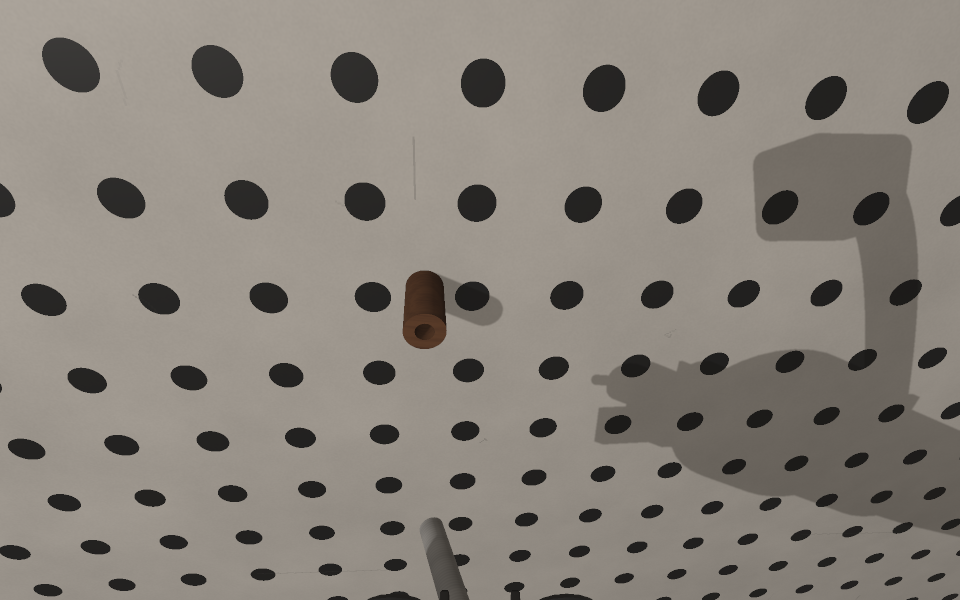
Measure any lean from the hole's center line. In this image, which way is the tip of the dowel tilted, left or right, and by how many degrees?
Left, 12 degrees
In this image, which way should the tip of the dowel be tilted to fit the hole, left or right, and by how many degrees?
Right, 12 degrees
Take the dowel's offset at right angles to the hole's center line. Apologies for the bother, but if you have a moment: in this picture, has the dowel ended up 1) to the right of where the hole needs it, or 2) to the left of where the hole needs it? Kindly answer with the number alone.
1
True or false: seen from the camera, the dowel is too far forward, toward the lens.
False
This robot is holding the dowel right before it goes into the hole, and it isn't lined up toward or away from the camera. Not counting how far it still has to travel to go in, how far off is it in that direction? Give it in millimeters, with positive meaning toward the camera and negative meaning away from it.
-11 mm
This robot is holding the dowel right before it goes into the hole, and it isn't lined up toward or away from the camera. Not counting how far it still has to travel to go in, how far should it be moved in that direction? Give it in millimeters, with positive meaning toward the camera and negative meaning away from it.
+11 mm
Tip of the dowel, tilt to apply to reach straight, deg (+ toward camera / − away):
16°
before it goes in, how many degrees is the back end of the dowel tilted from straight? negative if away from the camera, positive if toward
+16°
